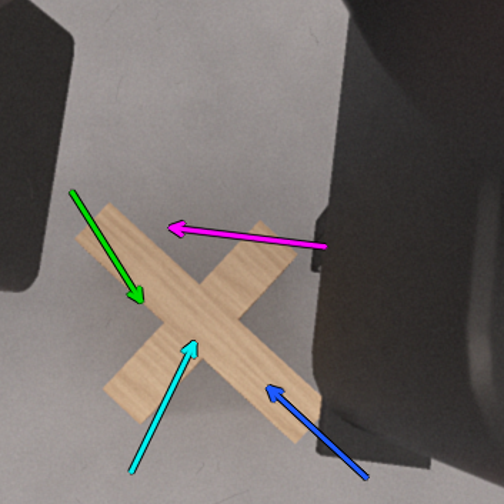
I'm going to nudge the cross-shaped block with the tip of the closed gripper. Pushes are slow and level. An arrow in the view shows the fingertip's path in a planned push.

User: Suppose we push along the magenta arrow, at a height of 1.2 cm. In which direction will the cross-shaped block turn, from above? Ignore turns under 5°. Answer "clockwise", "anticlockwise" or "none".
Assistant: anticlockwise
